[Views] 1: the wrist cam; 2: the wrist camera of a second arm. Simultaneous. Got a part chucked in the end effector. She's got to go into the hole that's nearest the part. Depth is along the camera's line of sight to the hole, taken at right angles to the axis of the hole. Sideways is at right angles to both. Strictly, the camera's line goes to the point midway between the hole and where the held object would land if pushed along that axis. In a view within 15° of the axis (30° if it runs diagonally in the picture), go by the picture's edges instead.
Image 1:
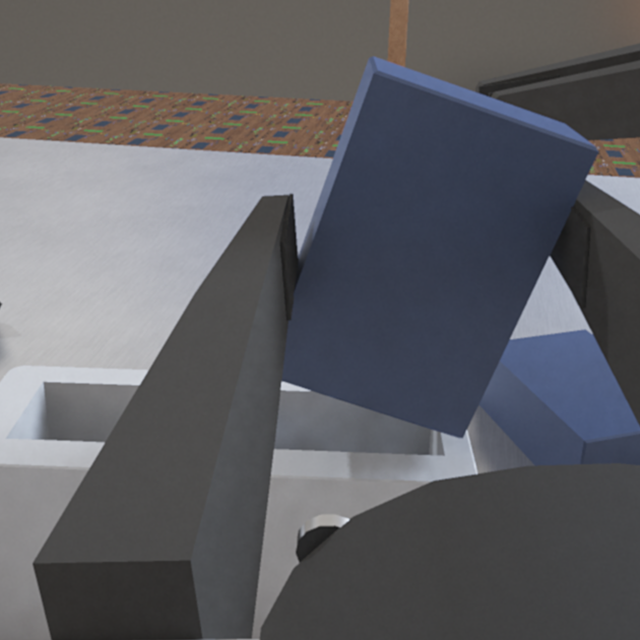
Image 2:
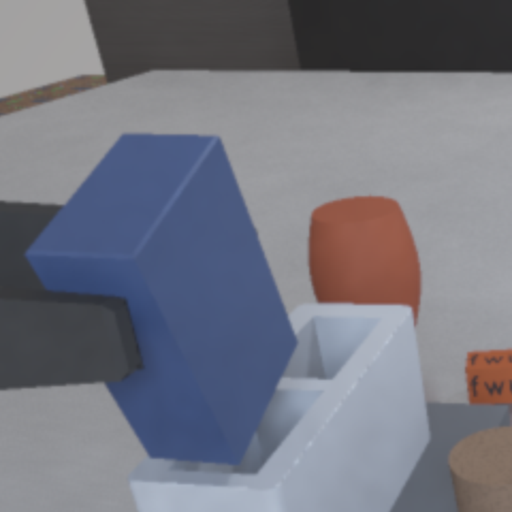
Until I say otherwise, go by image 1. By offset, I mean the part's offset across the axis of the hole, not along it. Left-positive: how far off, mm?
-4.5 mm
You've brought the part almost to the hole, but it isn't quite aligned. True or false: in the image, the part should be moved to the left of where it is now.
True
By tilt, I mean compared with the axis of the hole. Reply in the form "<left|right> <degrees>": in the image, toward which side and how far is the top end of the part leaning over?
right 18
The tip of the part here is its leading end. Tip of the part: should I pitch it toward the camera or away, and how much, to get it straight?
Away, 3°
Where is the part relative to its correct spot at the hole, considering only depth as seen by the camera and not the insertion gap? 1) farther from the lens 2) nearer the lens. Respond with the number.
2
